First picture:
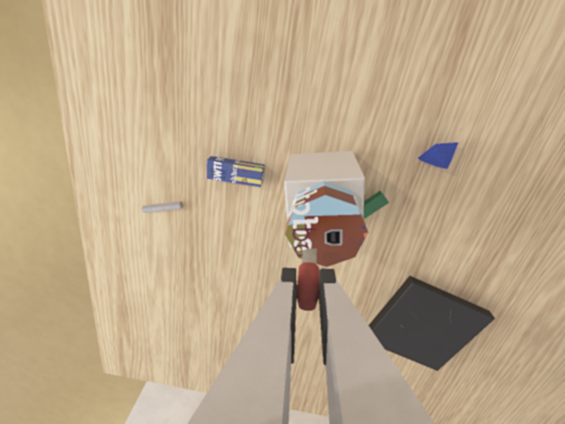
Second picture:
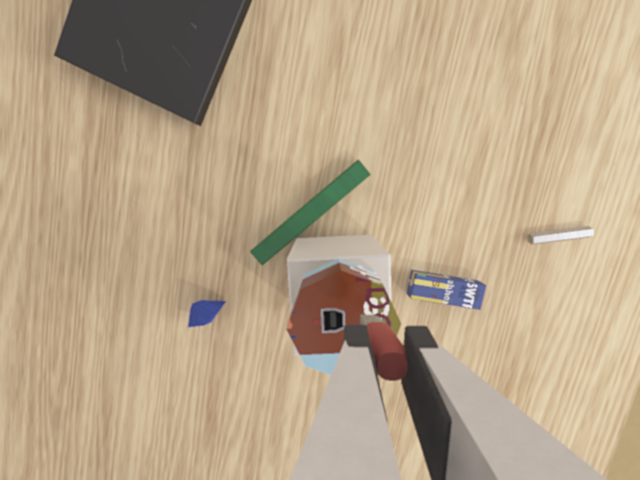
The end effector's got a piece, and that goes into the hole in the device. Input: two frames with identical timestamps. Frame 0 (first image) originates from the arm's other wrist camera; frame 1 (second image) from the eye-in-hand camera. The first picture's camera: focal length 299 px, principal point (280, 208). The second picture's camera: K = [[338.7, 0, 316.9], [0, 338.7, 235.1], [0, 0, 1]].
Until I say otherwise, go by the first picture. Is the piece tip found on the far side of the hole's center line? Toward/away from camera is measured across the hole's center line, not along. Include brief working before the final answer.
The first picture: tip at (309, 254), hole at (333, 237)
The second picture: tip at (370, 325), hole at (333, 320)
Let g be the gap along the axis, d the offset away from the first picture's camera, and s the offset to the right in the first picture
s ≈ -13.4 mm
In the first picture it looks 7.5 mm out along the axis: 0.52 g + 0.85 d + 0.06 s = 7.5
In the second picture it looks 2.6 mm out along the axis: 0.39 g - 0.92 d - 0.01 s = 2.6
Solving: g = 12.0 mm, d = 2.4 mm
Final answer: yes

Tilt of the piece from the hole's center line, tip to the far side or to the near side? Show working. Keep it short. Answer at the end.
If it were straight, the piece would be seen about 34° from end-on
It's seen about 40° from end-on
Its tail end leans 40 - 34 = 6° to the far side, so its tip points to the near side
Final answer: near side

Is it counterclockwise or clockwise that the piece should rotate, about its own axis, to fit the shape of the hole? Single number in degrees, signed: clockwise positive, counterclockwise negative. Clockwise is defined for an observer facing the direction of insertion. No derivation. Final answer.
-3

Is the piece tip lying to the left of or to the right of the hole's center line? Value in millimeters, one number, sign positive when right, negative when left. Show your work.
Tip at (309, 254), hole at (333, 237)
Gap along the axis ≈ 12.2 mm
Pushed straight in, it lands at (309, 242)
Its miss has a component of 23.6 px left
Scale that way ≈ 1.76 px/mm
Offset = 23.6 / 1.76 = 13.4 mm
Final answer: -13.4
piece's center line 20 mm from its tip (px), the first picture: (308, 280)
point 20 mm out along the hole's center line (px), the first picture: (335, 258)
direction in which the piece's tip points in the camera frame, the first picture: [0.12, -0.52, 0.85]
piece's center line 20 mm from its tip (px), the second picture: (381, 345)
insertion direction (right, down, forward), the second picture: [0.01, -0.15, 0.99]
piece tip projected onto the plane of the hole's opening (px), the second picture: (366, 312)
